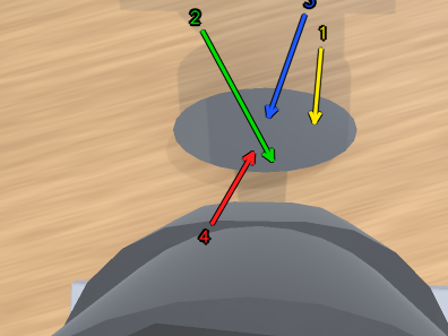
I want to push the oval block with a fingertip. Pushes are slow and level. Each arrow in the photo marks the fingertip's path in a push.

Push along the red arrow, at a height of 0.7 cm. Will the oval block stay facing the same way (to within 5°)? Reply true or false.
true
